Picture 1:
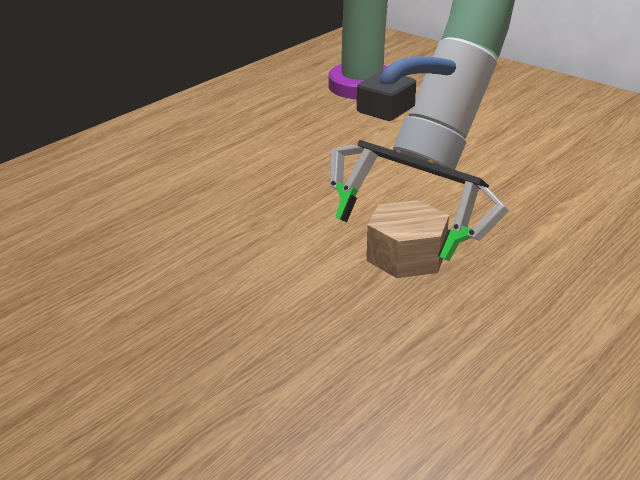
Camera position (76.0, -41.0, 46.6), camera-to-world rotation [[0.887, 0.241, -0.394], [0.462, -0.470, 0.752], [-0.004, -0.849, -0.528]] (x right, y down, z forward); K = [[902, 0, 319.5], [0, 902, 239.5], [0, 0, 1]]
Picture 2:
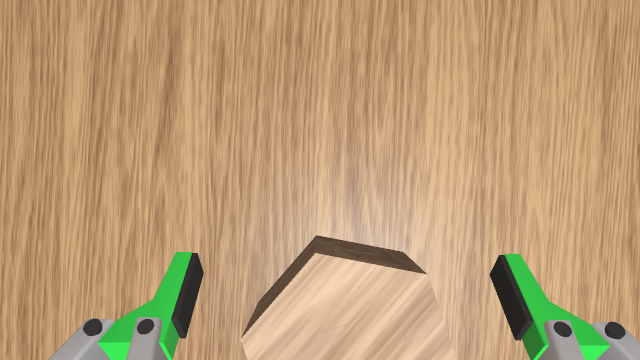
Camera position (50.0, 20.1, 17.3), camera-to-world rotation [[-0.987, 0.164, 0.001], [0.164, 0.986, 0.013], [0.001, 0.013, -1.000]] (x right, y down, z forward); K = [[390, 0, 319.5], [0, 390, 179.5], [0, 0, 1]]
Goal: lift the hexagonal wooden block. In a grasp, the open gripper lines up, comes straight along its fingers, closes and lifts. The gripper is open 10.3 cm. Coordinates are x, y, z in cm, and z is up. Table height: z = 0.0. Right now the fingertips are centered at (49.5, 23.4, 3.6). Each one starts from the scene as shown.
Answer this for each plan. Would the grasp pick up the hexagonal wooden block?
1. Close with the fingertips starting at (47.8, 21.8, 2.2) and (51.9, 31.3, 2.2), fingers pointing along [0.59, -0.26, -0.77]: Yes.
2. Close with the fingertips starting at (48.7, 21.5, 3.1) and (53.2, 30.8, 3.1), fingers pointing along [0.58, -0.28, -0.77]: Yes.
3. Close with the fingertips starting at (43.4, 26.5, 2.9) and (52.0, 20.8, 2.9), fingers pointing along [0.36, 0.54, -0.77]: No.
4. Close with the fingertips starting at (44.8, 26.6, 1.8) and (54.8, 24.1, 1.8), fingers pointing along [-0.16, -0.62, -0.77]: Yes.
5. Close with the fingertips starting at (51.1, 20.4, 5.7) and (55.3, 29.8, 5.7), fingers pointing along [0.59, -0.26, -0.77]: No.
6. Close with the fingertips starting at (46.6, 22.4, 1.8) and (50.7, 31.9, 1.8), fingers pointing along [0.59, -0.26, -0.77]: Yes.
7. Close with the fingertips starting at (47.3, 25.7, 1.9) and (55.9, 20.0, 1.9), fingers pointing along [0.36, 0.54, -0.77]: No.
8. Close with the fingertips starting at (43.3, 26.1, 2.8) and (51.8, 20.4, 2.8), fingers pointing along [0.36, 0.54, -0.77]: No.
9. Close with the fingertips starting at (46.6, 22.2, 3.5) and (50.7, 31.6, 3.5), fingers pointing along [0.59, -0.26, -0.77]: Yes.
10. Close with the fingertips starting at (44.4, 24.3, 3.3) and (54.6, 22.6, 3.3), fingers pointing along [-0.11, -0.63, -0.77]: No.
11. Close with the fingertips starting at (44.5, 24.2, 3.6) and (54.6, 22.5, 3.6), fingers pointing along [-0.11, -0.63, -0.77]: No.
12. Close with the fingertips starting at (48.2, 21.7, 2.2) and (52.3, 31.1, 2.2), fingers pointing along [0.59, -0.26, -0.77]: Yes.
